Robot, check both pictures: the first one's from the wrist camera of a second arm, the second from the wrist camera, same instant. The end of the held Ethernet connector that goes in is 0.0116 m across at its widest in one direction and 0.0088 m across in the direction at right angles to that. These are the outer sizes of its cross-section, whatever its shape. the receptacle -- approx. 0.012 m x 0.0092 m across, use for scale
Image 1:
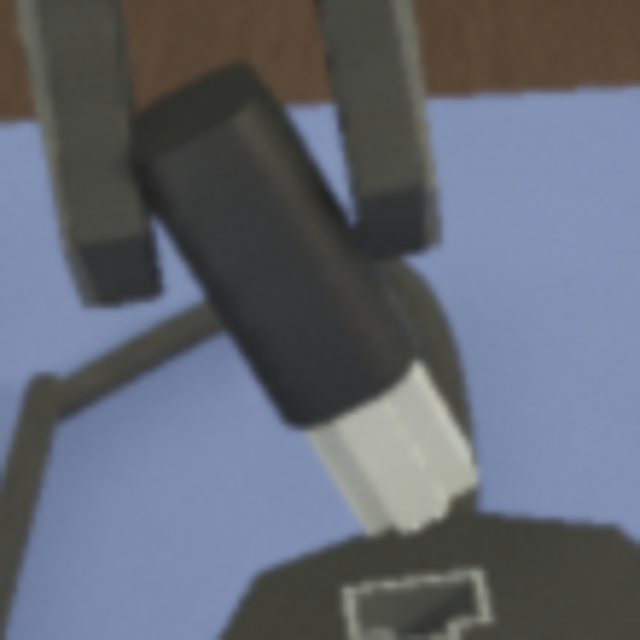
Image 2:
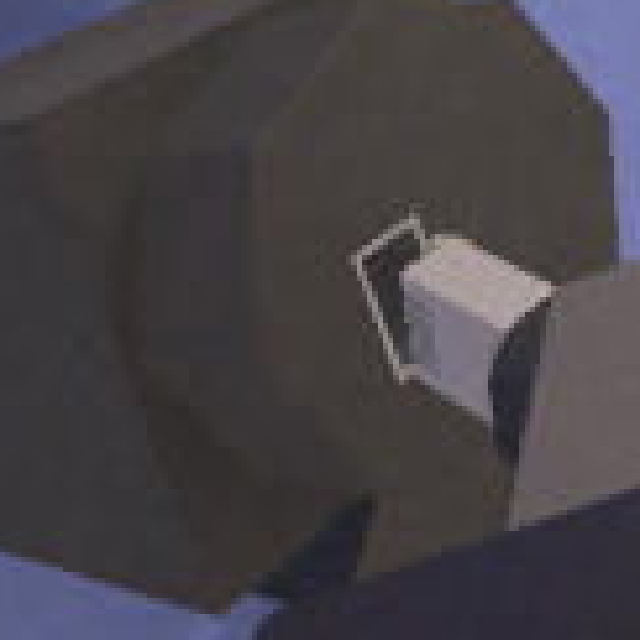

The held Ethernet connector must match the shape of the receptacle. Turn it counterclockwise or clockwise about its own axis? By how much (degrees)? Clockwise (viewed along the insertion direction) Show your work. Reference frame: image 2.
Across its tip, its midline runs from (397, 331) to (466, 279)
Matched to the receptacle, that would run from (397, 331) to (466, 280)
So it's rolled about 1° counterclockwise
Answer: clockwise, 1°

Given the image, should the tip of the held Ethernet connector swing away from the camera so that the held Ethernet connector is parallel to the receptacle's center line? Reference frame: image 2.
yes

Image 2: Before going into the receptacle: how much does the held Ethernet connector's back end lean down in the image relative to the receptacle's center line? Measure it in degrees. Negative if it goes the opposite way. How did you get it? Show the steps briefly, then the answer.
Tip at (432, 305)
10 mm back along its center line: (506, 346)
If it were straight, that would be at (499, 306)
The difference has a component of 39.6 px down in the image
At about 12.01 px/mm, that's 39.6 / 12.01 = 3.3 mm
Its back end leans asin(3.3 / 10) = 19° that way, so its tip points up in the image
Answer: 19

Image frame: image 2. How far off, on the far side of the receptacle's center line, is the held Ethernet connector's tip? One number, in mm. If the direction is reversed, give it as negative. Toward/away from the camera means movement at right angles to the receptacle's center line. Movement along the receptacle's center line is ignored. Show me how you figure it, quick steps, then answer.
Image 2: tip at (432, 305), receptacle at (407, 296)
Image 1: tip at (420, 494), receptacle at (416, 605)
Let g be the gap along the axis, d the offset away from image 2's camera, and s the offset downward in image 2
s ≈ 0.7 mm
In image 2 it looks 2.5 mm out along the axis: 0.59 g + 0.81 d = 2.5
In image 1 it looks 10.5 mm out along the axis: 0.81 g - 0.51 d + 0.29 s = 10.5
Solving: g = 10.0 mm, d = -4.2 mm
Answer: -4.2

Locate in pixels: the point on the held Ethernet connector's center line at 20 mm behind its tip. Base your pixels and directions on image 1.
(325, 335)

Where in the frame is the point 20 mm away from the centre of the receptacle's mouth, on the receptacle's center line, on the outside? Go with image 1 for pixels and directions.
(399, 431)

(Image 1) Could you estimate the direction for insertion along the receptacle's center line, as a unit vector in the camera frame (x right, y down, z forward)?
[0.06, 0.88, 0.47]

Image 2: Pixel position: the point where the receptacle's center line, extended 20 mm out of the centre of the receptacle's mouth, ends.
(534, 299)

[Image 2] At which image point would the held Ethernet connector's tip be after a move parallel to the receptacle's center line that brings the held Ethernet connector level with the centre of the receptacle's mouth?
(372, 303)

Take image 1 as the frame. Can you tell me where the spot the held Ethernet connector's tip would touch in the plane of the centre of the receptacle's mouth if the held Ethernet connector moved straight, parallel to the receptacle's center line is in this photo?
(429, 579)

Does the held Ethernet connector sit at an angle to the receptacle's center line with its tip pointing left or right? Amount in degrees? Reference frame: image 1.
right, 22°
